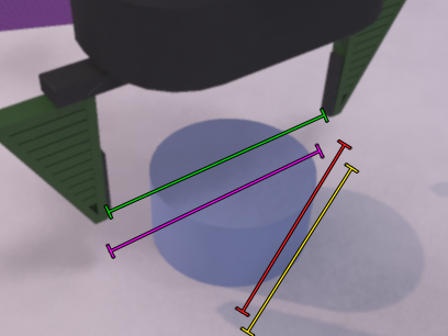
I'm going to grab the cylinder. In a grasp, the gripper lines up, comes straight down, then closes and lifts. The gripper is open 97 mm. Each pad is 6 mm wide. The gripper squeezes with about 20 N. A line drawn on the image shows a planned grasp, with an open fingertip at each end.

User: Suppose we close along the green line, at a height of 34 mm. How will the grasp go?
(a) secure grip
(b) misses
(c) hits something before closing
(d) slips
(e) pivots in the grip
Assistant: b
